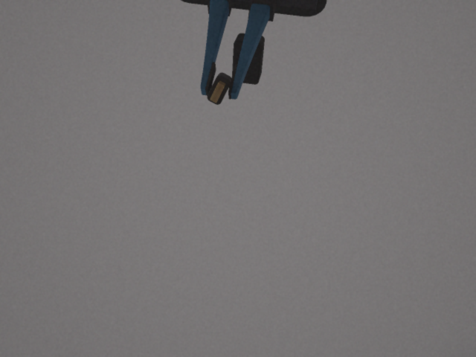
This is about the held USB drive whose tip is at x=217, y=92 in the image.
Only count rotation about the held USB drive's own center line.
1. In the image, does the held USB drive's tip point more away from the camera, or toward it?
Toward
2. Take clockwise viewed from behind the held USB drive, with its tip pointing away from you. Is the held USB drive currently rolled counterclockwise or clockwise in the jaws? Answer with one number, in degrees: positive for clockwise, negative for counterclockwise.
-21
